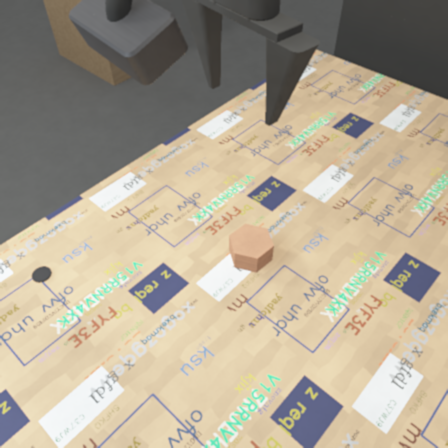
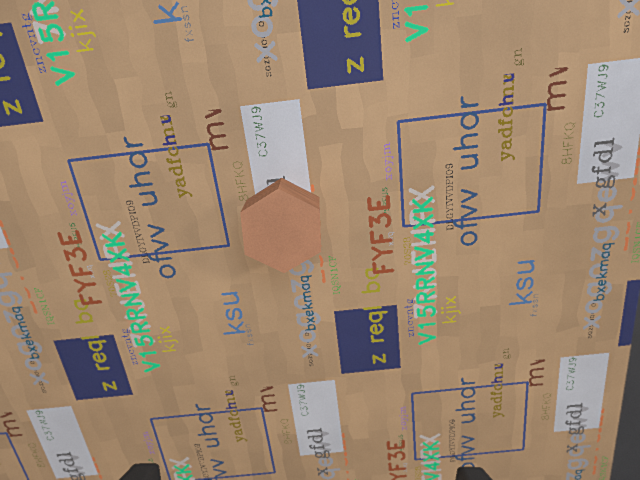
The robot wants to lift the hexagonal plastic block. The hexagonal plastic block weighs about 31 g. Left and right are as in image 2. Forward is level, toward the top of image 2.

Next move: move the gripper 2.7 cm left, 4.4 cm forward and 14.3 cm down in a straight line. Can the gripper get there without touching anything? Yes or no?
Yes
